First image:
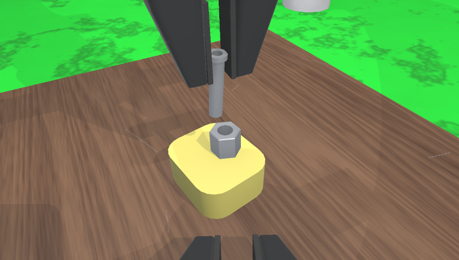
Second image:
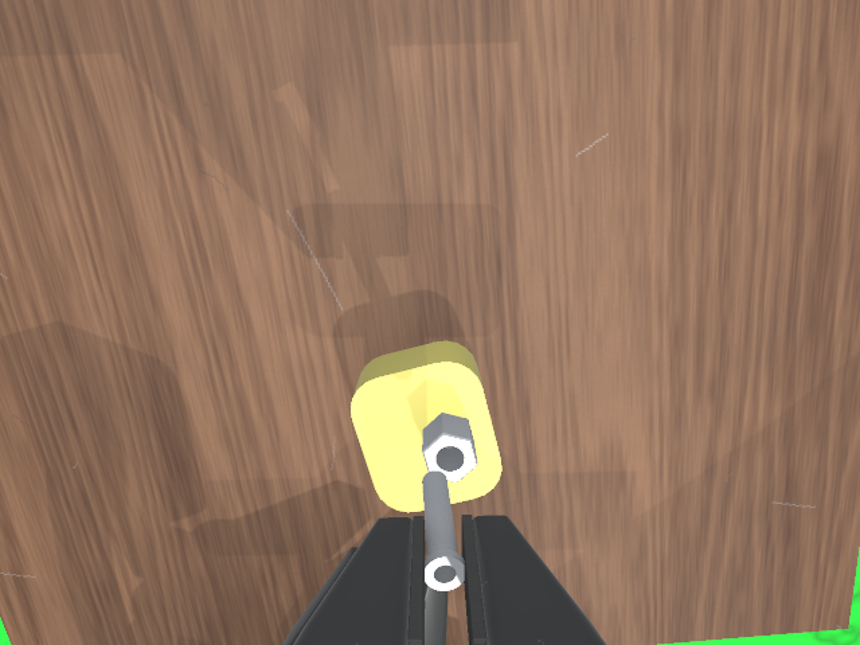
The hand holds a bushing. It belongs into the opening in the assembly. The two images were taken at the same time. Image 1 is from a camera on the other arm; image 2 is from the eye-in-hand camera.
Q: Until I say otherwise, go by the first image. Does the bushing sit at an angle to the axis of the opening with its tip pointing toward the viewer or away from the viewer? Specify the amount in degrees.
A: 1.6° away
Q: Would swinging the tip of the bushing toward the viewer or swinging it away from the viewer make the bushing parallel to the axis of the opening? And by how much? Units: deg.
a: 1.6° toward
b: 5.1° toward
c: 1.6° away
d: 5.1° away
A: a
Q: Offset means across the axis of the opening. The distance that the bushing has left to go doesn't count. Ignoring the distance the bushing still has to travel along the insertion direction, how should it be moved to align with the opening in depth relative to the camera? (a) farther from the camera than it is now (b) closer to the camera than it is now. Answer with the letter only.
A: a
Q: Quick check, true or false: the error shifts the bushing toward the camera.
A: True
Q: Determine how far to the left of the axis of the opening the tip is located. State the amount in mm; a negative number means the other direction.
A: 4.1
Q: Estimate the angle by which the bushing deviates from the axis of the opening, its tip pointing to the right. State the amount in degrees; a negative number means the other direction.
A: -4.1
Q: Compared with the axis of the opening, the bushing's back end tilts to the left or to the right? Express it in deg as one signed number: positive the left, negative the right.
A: -4.1
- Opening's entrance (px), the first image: [225, 130]
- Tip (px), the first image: [215, 113]
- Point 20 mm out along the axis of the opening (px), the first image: [223, 95]
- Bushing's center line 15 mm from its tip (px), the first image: [216, 85]
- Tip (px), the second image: [434, 481]
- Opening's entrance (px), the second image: [450, 458]
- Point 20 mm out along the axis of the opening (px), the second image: [453, 504]
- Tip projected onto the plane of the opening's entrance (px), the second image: [434, 457]
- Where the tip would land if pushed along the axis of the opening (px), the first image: [216, 132]
